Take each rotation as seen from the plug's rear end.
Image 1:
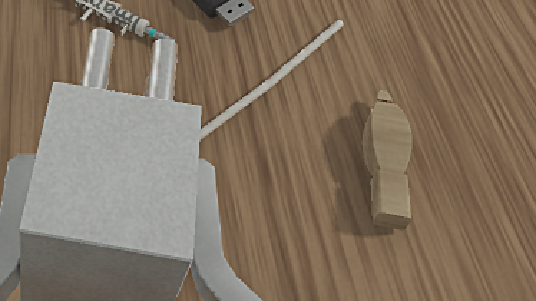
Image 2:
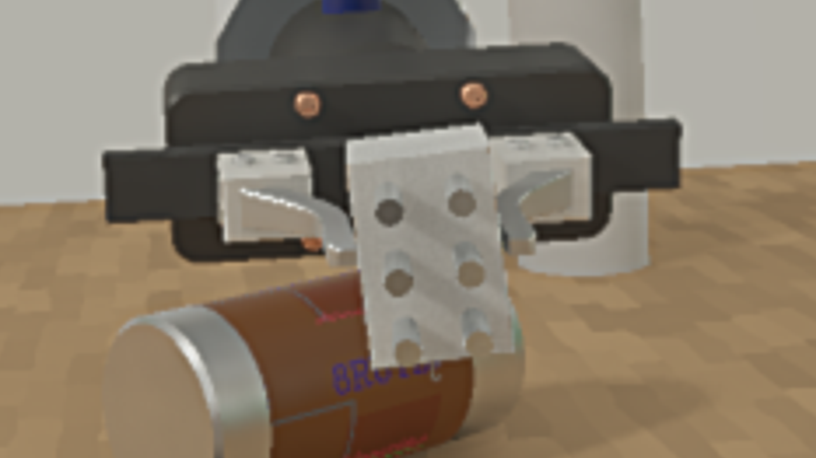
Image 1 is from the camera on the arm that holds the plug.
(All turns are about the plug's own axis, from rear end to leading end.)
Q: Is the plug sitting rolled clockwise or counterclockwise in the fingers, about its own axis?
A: clockwise
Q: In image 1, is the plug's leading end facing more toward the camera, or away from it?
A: away
